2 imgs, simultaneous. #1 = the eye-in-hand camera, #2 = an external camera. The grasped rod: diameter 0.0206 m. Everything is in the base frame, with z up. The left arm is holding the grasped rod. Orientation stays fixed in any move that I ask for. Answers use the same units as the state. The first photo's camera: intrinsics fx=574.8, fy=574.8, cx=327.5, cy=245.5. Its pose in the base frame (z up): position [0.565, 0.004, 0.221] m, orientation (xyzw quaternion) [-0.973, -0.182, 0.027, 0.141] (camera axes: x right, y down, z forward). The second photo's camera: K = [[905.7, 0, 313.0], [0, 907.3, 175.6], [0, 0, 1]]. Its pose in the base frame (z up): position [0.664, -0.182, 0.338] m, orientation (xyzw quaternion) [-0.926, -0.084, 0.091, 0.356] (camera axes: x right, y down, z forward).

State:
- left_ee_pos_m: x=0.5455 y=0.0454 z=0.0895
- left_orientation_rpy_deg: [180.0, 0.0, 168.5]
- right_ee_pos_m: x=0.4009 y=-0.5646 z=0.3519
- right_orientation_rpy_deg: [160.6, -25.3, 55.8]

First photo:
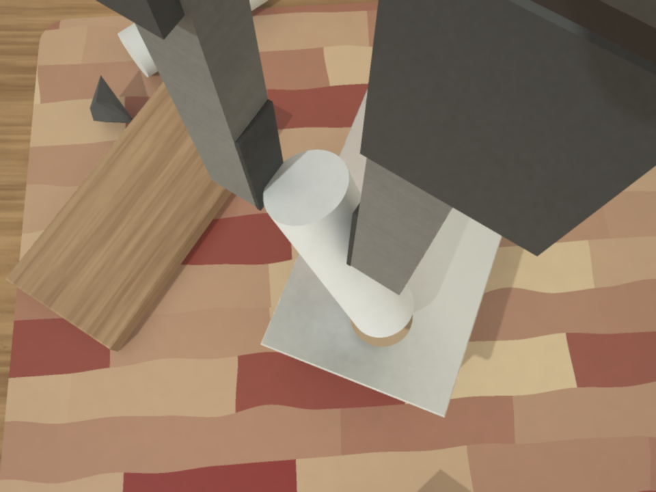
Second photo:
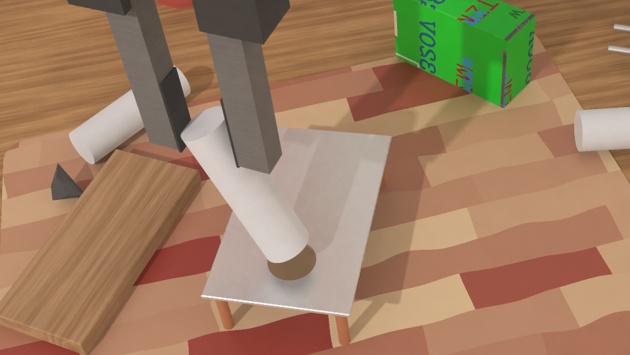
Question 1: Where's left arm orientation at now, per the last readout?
[180.0, 0.0, 168.5]

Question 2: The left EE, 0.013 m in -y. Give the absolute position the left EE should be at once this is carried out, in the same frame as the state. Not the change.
x=0.5455 y=0.0324 z=0.0895
